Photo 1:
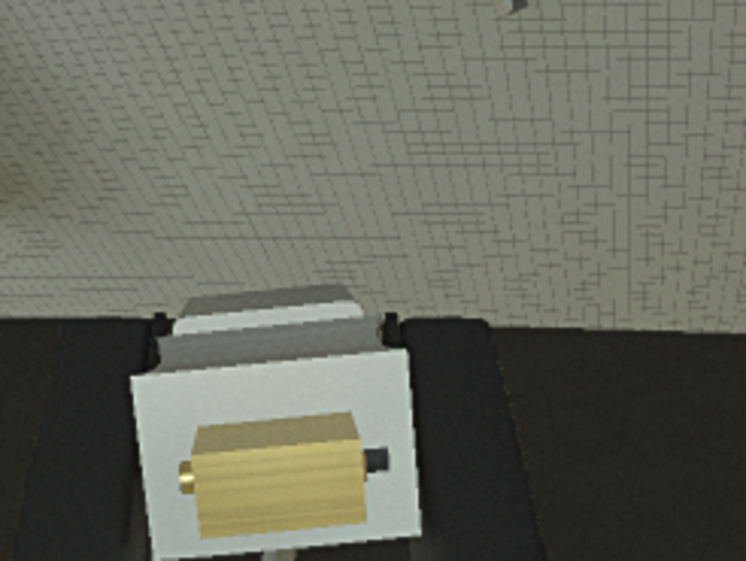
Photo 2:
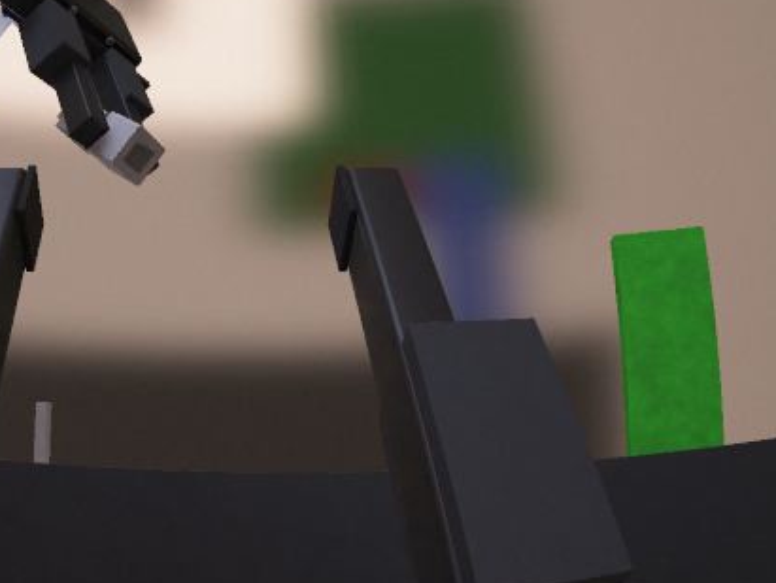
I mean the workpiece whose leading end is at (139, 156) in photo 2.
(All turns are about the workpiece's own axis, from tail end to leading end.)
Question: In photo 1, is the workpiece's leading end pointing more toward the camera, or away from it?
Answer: Away

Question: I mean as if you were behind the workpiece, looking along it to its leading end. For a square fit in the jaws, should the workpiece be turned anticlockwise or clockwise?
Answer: Clockwise
